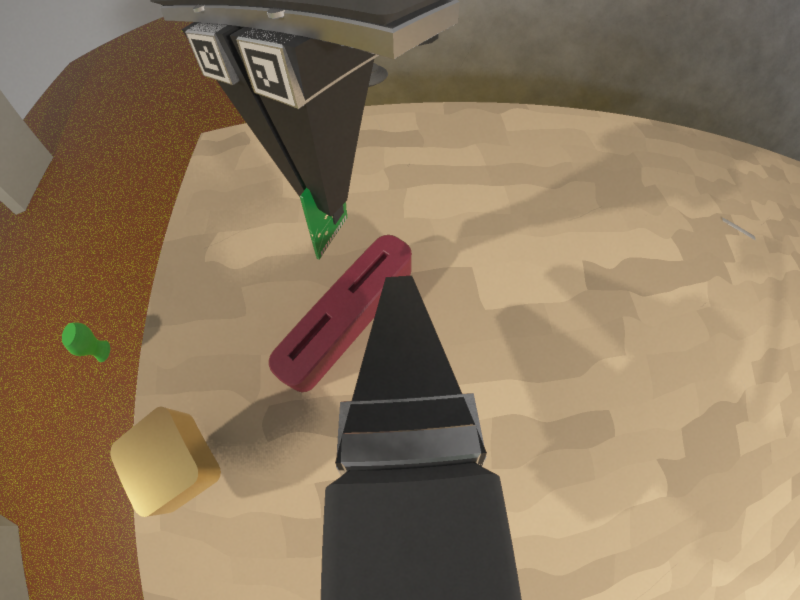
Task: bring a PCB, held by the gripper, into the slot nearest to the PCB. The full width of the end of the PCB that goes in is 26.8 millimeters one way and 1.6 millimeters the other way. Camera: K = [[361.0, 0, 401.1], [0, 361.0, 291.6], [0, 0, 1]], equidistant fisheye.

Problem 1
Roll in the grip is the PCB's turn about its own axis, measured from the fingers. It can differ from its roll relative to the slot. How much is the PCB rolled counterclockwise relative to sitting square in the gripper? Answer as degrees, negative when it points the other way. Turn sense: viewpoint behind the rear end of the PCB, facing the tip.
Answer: 11

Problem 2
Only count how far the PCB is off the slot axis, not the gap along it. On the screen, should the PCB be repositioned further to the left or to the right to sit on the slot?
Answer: It should be repositioned further to the right.

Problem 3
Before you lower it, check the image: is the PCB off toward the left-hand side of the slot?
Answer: Yes

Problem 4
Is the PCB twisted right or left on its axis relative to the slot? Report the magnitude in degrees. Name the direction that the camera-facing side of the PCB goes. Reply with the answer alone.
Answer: 13 degrees right

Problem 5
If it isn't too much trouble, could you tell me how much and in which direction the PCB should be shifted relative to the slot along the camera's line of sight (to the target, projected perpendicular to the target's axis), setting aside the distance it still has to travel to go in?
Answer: 8.9 mm toward the camera

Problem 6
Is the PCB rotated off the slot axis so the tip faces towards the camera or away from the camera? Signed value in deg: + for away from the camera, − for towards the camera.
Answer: 2

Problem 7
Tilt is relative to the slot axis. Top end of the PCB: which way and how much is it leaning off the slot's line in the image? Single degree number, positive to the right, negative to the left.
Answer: 4°

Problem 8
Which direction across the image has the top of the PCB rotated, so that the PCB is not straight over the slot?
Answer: Right

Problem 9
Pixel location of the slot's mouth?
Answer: (368, 271)

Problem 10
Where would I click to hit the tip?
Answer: (332, 237)

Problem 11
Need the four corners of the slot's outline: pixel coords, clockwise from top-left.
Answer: (383, 250), (388, 254), (353, 293), (348, 288)

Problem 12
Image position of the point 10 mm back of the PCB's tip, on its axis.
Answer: (330, 225)

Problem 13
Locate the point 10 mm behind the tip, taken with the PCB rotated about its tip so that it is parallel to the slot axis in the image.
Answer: (328, 225)

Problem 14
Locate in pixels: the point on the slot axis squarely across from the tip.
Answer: (363, 245)

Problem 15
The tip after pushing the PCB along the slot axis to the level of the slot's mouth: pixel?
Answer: (341, 263)
